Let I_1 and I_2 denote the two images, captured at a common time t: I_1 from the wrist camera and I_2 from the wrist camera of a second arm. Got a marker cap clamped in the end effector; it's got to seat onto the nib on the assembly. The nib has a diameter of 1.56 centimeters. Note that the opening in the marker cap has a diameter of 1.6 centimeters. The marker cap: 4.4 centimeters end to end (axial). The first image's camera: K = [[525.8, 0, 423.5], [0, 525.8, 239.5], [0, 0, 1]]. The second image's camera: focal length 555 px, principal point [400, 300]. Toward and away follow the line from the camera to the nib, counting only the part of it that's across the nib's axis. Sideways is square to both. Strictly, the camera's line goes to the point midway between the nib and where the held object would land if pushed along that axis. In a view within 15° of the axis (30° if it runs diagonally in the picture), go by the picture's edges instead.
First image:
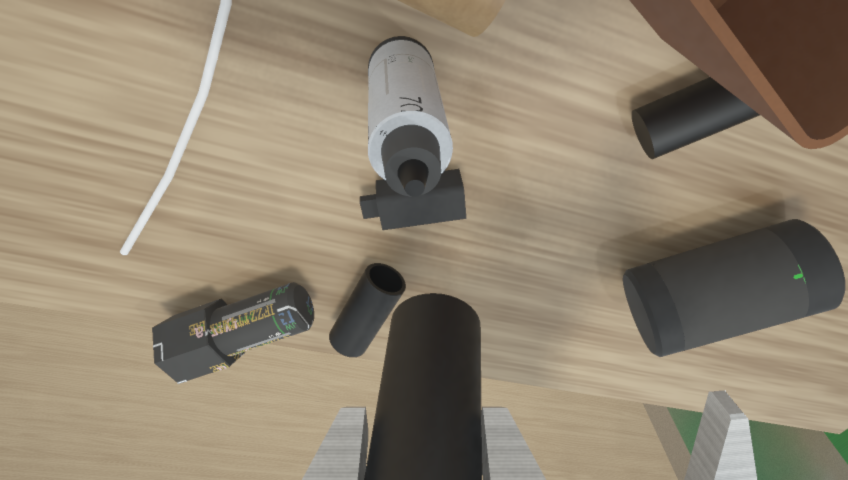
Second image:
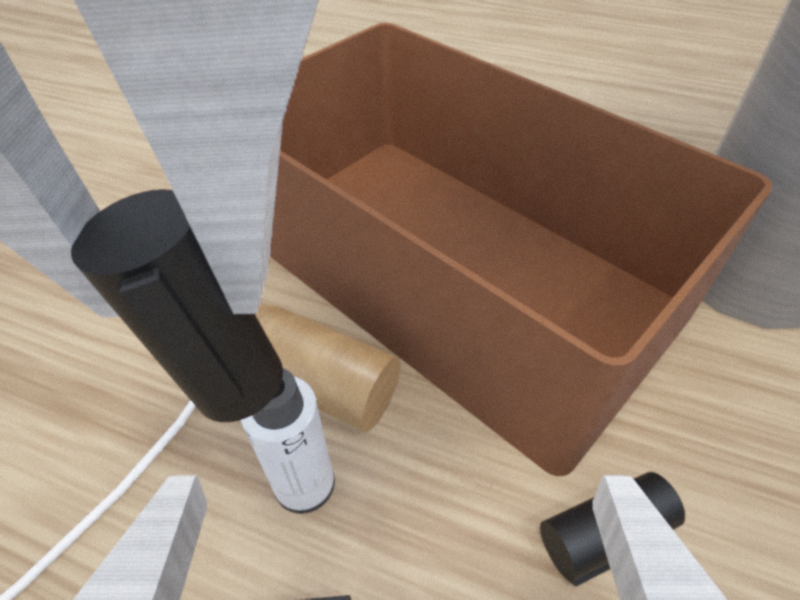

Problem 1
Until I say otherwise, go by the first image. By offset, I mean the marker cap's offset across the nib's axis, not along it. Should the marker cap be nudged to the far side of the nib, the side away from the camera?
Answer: No
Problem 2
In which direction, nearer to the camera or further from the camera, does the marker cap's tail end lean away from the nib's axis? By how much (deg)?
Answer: nearer, 1°
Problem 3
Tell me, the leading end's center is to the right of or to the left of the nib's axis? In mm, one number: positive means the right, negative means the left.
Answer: 0.9
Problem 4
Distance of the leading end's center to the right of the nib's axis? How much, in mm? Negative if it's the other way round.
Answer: 0.9
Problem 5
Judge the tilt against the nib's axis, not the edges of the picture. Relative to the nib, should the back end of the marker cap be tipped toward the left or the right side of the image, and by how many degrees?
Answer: Toward the right side, 9 degrees
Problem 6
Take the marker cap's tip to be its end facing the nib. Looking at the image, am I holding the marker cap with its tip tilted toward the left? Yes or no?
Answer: No
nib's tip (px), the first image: [414, 188]
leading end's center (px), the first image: [435, 324]
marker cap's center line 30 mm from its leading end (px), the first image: [425, 451]
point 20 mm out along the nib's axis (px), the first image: [421, 241]
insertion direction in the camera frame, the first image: [-0.08, -0.62, 0.78]
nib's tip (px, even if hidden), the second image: [266, 373]
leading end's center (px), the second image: [239, 382]
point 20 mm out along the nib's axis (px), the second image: [251, 329]
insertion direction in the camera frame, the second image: [0.01, 0.65, 0.76]
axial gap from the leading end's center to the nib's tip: 26.0 mm
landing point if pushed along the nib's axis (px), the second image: [262, 437]
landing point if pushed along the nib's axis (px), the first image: [426, 249]
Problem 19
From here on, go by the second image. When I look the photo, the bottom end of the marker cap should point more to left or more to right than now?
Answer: left
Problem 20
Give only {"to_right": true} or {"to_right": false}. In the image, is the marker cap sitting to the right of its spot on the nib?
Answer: {"to_right": false}
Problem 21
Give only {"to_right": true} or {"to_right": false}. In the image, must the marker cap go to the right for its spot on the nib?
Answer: {"to_right": true}
